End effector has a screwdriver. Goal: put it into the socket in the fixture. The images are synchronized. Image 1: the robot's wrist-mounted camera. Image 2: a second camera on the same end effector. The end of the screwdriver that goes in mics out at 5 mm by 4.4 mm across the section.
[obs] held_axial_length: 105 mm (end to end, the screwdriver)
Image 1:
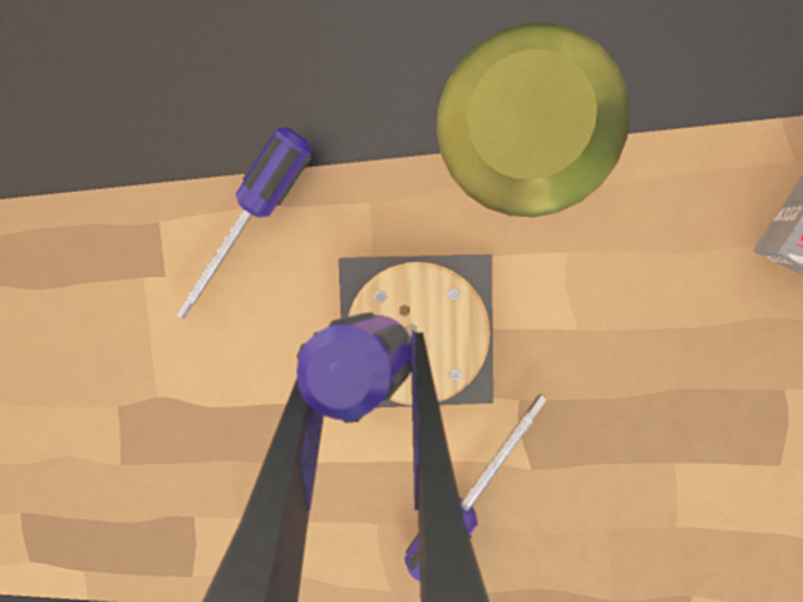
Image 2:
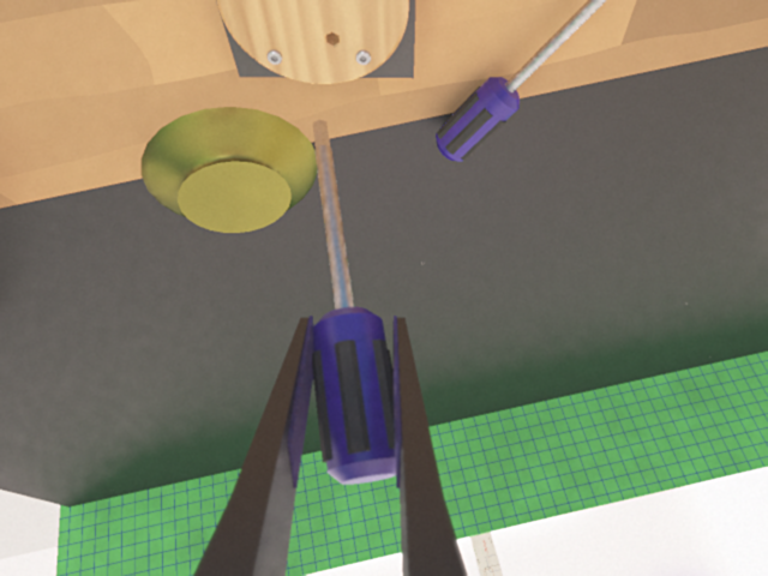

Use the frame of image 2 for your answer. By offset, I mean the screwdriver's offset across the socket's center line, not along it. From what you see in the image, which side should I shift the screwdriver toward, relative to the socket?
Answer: The right
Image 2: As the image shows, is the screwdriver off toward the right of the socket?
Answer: No
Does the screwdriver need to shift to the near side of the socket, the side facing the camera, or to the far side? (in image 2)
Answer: far
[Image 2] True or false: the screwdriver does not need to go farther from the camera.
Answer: False
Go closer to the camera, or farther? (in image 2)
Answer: Farther.
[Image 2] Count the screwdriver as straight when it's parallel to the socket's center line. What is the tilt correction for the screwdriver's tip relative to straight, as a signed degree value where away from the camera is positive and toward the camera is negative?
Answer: +2.7°
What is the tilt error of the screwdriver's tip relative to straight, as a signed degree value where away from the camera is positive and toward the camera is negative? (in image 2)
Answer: -2.7°
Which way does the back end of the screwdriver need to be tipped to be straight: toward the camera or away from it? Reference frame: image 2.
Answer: The back end needs to be tipped toward the camera.
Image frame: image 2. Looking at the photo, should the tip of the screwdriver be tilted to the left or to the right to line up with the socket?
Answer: To the right.
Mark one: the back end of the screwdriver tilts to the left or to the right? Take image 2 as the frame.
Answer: right
